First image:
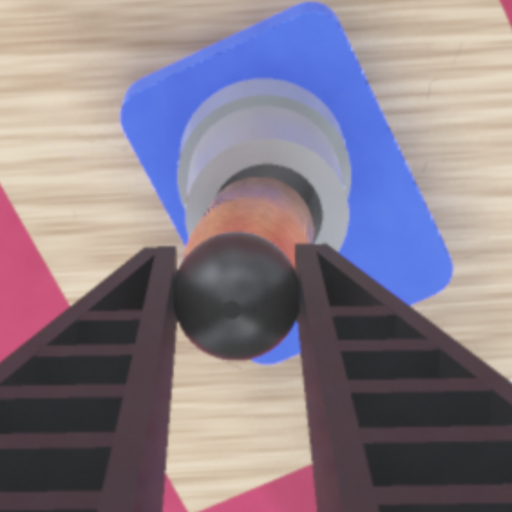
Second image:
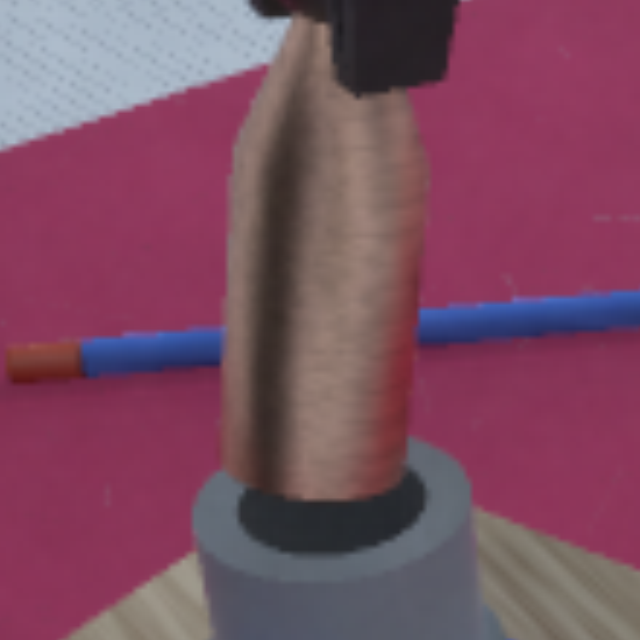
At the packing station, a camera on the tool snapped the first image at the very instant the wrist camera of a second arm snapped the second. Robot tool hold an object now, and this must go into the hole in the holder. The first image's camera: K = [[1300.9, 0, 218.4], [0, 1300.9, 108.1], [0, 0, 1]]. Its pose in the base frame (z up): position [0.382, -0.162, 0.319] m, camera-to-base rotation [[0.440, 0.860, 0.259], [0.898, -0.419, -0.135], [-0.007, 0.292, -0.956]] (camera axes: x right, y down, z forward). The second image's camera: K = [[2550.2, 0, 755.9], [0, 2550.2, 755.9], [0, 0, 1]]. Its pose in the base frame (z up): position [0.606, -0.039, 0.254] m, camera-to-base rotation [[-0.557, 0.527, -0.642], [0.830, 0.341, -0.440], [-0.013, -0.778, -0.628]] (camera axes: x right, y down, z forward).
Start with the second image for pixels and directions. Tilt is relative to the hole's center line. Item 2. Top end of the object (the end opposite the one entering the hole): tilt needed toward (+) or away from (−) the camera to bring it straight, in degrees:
8°

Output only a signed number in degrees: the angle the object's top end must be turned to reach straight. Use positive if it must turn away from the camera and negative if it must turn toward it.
-8

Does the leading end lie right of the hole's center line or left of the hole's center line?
Left

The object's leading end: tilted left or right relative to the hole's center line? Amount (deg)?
11 deg left

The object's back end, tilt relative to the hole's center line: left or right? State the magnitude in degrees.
11 deg right

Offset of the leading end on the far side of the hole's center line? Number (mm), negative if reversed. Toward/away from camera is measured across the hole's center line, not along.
1

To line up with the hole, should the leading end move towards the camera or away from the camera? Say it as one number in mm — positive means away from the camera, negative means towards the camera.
-1

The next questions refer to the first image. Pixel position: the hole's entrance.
[267, 216]

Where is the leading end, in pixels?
[258, 230]

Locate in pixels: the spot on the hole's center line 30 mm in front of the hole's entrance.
[272, 294]

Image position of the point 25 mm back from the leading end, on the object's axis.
[249, 258]

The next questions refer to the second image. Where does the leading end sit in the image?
[311, 467]

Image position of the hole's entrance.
[332, 502]

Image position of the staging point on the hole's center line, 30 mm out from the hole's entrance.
[292, 221]

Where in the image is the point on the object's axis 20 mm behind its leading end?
[325, 268]

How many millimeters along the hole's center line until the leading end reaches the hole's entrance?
4 mm

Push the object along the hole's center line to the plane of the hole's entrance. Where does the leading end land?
[316, 498]

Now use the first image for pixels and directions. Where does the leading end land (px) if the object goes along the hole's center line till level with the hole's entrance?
[258, 222]

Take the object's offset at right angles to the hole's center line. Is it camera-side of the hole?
No.

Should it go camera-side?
Yes.
